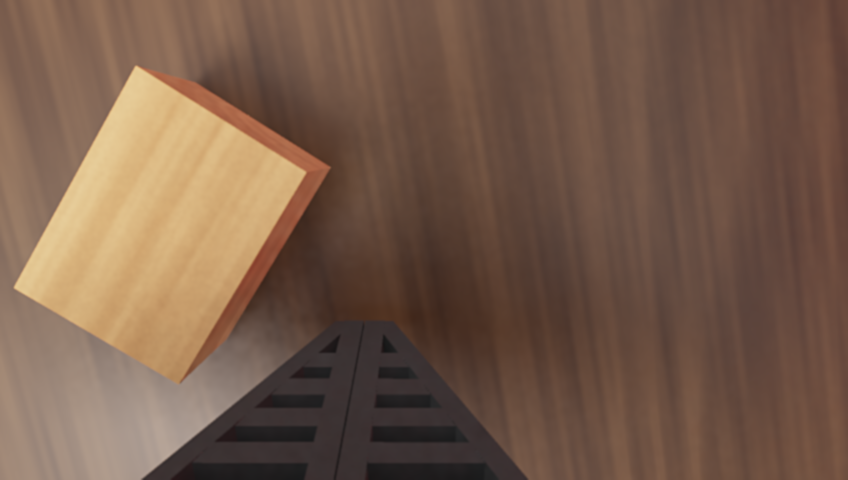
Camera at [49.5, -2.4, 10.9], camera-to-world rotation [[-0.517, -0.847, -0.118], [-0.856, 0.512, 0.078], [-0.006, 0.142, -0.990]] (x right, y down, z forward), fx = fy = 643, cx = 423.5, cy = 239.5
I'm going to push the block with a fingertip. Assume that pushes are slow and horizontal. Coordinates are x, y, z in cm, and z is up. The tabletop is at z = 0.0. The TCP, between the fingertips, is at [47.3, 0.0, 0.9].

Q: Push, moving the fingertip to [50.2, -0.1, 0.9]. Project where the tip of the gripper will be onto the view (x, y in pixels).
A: [271, 185]

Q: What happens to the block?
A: It slides, and turns counterclockwise by about 25° (seen from above).
